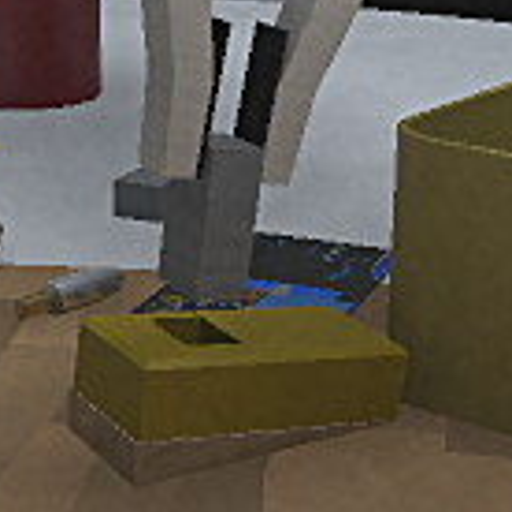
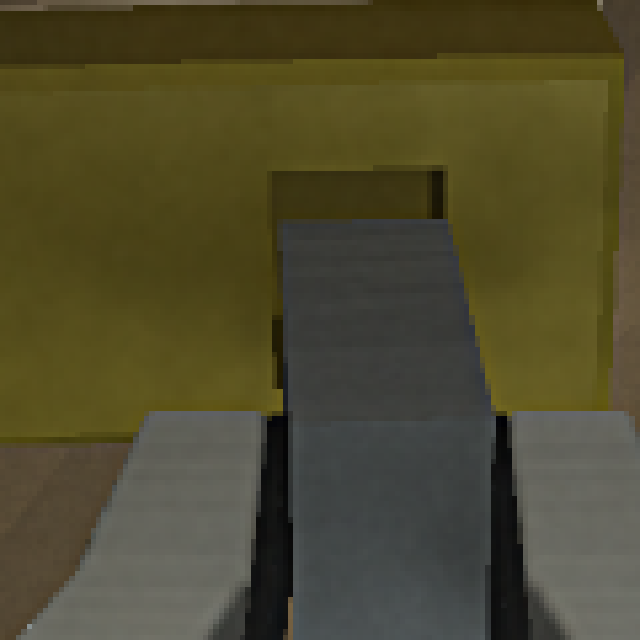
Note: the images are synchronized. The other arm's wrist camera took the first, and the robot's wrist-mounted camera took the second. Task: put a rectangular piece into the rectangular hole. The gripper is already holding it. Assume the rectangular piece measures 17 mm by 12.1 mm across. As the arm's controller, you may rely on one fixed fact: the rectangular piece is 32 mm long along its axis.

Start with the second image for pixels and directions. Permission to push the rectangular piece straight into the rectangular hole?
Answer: Yes. It's lined up and straight, so push it straight in.
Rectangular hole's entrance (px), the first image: (194, 330)
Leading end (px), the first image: (200, 288)
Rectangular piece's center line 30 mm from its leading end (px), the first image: (218, 150)
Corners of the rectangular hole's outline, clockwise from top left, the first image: (147, 319), (200, 316), (242, 343), (187, 346)
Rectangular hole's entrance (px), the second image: (358, 280)
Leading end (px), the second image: (364, 327)
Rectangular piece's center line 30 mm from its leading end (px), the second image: (390, 529)
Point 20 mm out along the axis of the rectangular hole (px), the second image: (372, 394)
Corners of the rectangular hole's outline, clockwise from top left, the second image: (269, 171), (445, 167), (443, 385), (274, 389)
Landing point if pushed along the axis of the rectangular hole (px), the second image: (358, 276)
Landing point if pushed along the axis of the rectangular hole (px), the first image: (195, 331)
